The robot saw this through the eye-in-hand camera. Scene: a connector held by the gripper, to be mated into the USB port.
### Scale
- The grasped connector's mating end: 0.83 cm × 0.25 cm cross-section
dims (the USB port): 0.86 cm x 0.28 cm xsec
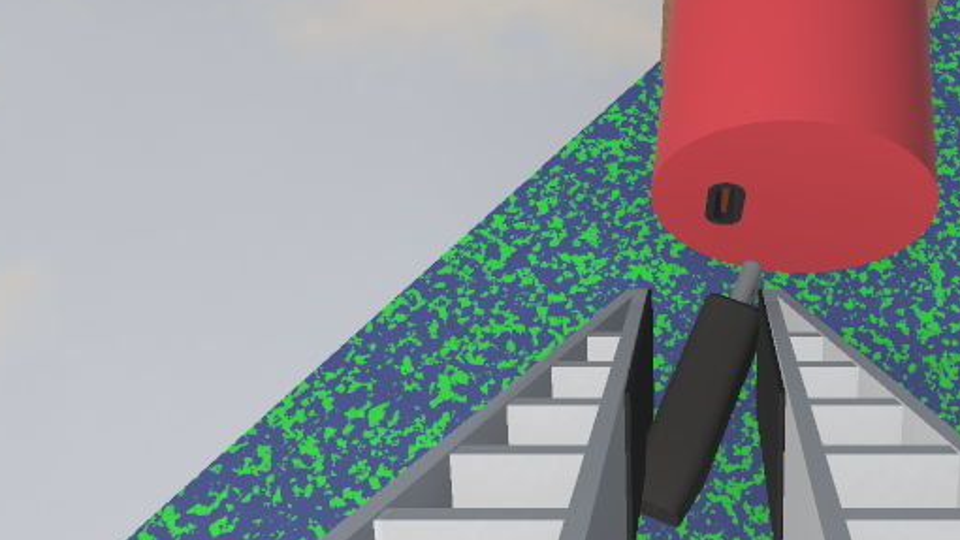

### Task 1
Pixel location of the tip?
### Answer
(752, 273)
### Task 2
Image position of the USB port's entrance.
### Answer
(724, 204)
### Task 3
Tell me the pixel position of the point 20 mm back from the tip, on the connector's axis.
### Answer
(697, 408)
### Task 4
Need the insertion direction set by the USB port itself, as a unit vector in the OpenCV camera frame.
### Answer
[0.07, -0.88, 0.48]
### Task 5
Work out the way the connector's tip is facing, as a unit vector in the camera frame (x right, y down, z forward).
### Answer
[0.36, -0.83, 0.42]
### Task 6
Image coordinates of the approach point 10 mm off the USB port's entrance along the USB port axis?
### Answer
(720, 269)
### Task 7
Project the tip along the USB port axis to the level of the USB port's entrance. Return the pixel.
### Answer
(755, 217)
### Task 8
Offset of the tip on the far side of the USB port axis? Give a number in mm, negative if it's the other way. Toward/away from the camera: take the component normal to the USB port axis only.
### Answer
3
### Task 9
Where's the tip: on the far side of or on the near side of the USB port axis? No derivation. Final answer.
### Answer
Far side
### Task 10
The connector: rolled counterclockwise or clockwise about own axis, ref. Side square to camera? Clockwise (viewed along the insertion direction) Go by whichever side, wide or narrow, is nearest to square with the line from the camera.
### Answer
Counterclockwise
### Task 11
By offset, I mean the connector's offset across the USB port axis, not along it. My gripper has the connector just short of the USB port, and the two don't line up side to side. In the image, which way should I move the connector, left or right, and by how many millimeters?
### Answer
Left, 4 mm
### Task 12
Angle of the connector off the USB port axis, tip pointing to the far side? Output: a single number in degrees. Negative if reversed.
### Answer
-2
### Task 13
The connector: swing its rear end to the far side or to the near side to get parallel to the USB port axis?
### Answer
Near side
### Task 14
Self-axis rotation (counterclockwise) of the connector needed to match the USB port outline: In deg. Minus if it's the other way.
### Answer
-3
